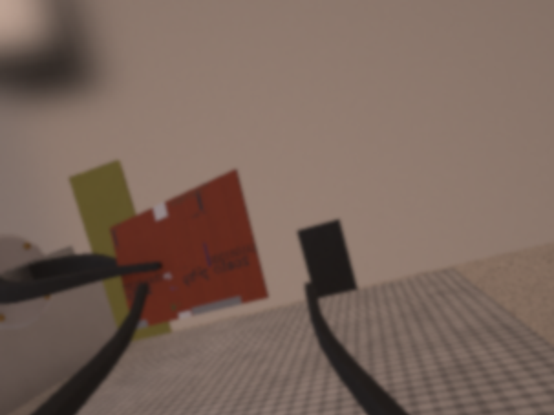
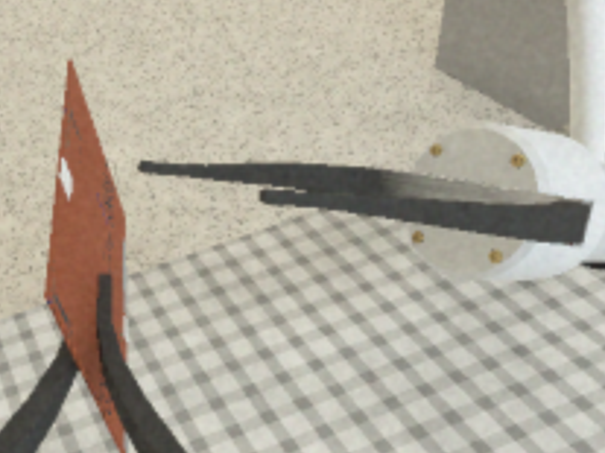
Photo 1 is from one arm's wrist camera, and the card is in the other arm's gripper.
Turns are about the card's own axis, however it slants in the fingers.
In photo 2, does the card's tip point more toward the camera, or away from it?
Away
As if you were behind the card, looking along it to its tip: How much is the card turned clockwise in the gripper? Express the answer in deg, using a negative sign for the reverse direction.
-15.4
